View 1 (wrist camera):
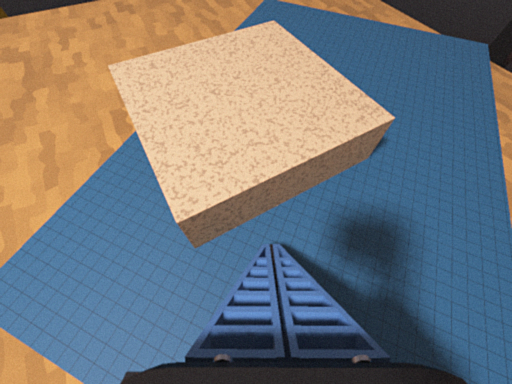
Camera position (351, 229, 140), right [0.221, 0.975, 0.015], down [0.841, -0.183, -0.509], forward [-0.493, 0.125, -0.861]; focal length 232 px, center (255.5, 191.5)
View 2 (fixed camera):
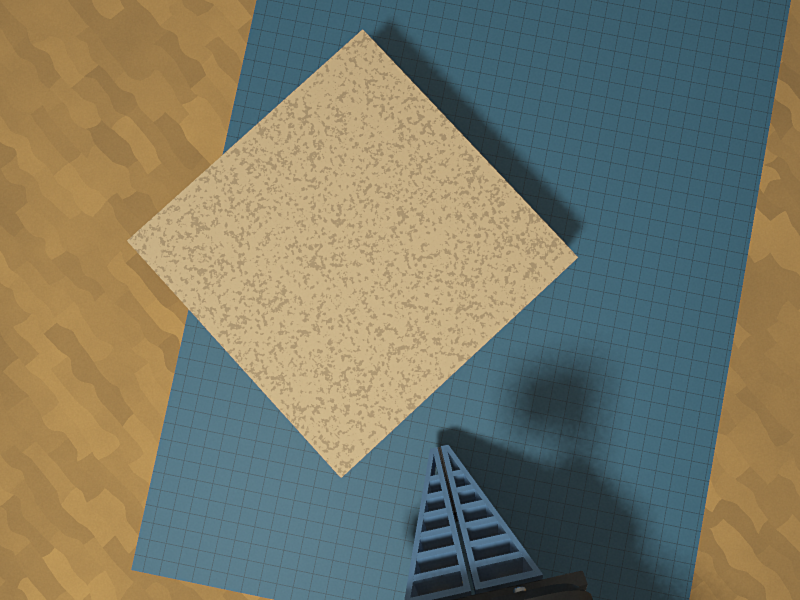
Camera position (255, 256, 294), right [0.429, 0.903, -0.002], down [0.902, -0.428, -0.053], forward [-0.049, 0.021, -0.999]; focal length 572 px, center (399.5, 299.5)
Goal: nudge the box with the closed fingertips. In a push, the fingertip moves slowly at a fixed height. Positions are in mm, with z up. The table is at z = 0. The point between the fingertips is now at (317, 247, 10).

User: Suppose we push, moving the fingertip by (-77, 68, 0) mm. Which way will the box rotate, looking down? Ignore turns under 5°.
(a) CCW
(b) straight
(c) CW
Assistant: a

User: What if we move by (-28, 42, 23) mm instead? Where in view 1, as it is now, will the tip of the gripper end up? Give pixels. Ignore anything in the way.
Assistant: (334, 176)

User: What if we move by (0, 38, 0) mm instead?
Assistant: (333, 238)
